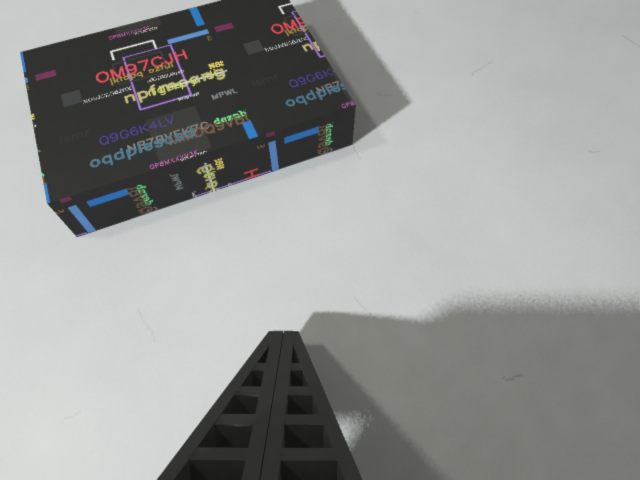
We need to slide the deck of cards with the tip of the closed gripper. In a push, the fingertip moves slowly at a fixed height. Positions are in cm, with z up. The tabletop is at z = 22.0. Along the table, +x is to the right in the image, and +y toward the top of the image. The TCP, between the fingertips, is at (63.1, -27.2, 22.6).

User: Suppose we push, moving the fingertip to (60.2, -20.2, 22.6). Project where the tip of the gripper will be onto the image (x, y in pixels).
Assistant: (206, 145)

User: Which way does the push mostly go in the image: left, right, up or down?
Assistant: up

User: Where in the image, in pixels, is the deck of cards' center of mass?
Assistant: (188, 99)

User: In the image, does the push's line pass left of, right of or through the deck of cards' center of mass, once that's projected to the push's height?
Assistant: Through it

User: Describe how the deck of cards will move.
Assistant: It slides along with almost no turn.
